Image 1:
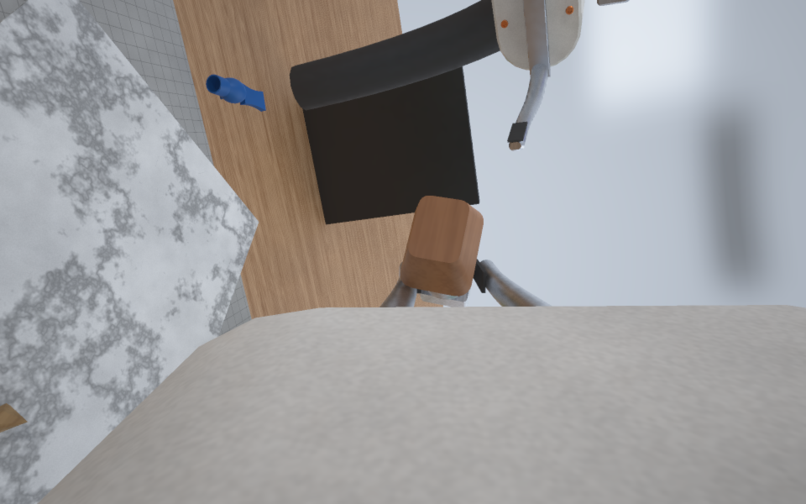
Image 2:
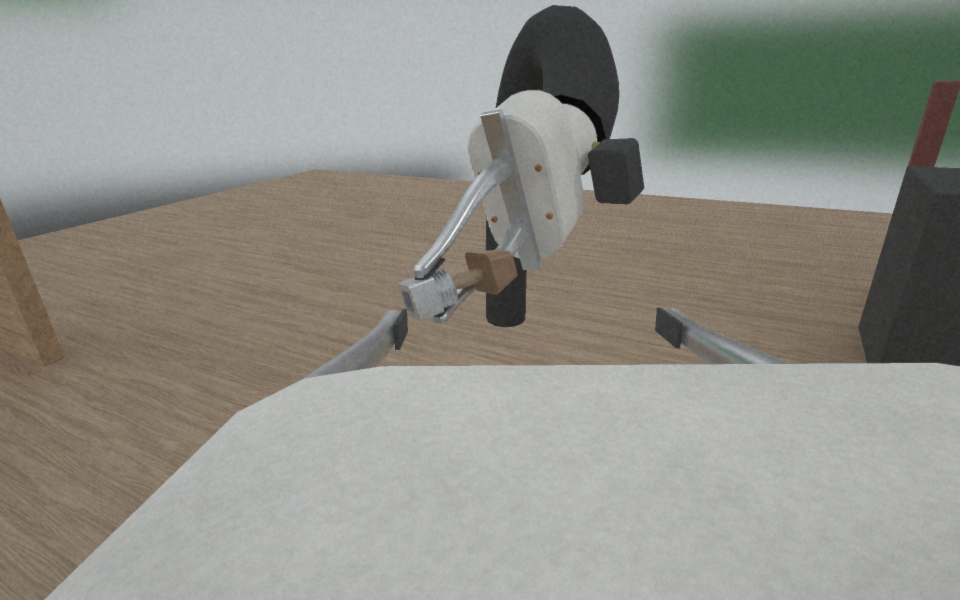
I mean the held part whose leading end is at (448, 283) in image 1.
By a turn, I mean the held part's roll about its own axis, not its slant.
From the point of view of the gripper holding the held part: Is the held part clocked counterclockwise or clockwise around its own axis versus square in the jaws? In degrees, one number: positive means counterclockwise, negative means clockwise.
-14
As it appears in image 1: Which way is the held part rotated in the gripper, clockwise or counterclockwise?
Clockwise
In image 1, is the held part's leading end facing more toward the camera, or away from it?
Away
